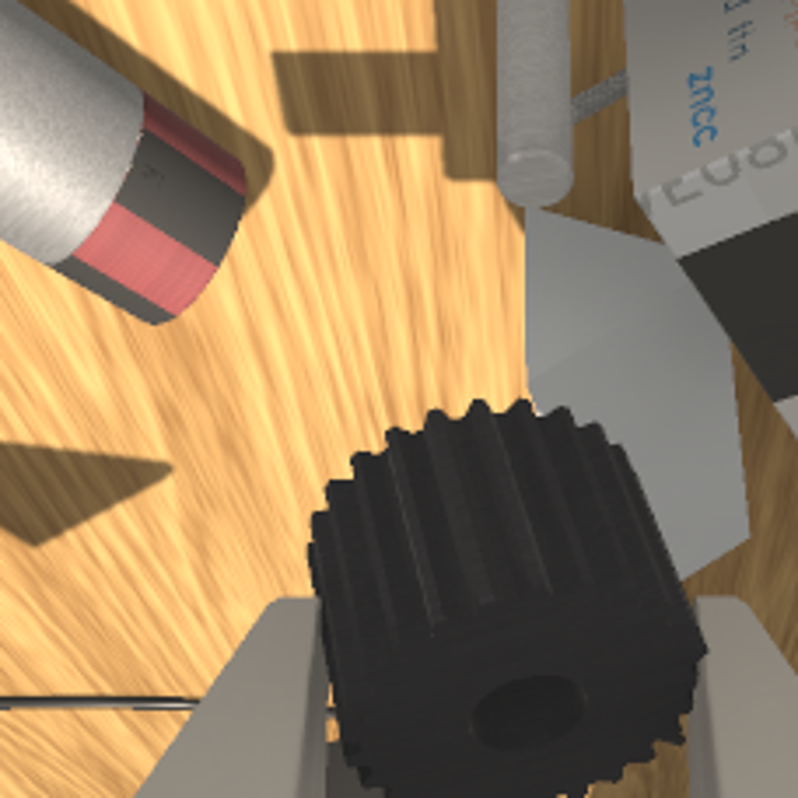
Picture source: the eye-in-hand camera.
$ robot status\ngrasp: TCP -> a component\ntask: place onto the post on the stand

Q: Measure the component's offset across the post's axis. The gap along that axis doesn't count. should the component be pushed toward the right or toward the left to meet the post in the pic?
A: toward the right
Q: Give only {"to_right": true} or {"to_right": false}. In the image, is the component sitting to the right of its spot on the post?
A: {"to_right": false}
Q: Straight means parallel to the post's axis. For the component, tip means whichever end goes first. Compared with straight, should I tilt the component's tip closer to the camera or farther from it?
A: Closer to the camera.
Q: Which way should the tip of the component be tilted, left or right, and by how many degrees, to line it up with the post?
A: Right, 13 degrees
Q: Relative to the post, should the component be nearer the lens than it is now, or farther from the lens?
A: Farther
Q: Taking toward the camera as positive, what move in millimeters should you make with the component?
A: -6 mm
